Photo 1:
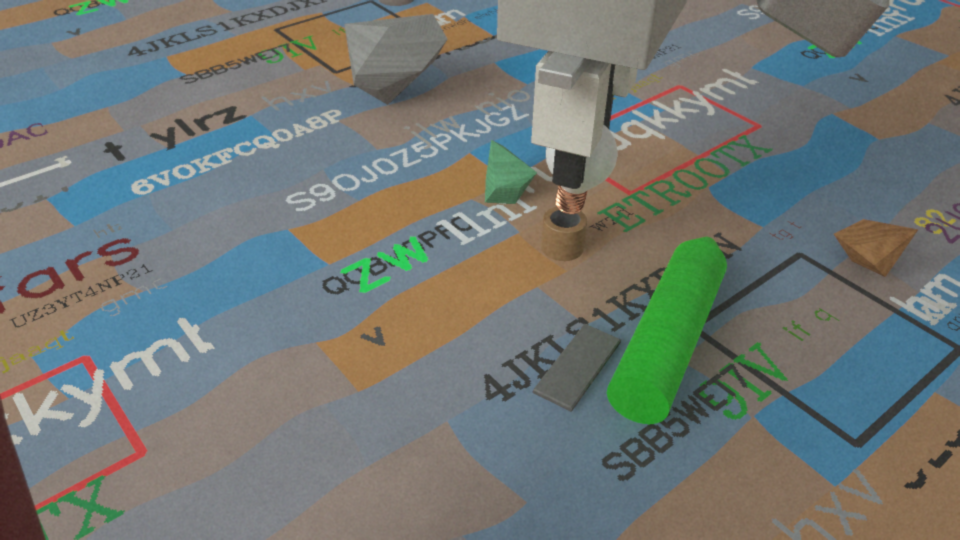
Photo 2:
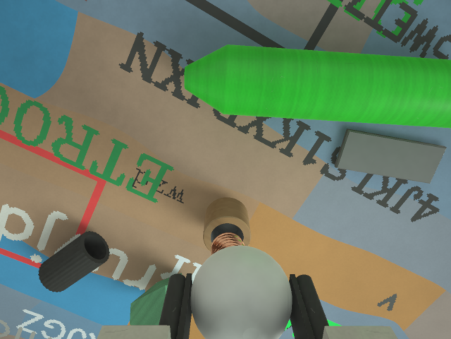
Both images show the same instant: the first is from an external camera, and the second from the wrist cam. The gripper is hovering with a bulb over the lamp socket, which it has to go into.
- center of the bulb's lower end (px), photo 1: [569, 204]
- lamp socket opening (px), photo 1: [565, 218]
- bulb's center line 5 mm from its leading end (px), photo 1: [571, 196]
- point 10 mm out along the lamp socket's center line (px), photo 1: [566, 201]
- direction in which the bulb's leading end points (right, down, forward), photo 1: [-0.08, 0.63, 0.77]
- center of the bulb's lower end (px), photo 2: [227, 247]
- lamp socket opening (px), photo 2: [227, 237]
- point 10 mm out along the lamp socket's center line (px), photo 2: [227, 251]
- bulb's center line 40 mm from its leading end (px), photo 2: [245, 314]
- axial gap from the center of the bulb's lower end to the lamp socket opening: 8.9 mm
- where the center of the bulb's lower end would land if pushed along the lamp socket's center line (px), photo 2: [226, 235]
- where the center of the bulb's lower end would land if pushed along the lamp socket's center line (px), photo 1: [567, 219]
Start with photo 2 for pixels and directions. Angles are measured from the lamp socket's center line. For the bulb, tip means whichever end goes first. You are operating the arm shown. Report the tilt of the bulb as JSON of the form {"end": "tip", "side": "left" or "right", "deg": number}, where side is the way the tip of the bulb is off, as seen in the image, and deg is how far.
{"end": "tip", "side": "left", "deg": 7}
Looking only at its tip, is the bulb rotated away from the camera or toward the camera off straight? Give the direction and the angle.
Away from the camera, 7°
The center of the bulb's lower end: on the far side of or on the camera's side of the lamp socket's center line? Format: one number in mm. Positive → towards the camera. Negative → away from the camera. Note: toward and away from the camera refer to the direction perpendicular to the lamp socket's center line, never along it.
1.3
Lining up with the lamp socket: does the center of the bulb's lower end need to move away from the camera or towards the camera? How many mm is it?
away, 1.3 mm
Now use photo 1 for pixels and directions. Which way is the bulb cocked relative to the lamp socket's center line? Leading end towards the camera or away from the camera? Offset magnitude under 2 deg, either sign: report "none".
away
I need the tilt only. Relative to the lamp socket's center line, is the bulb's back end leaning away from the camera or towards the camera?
towards
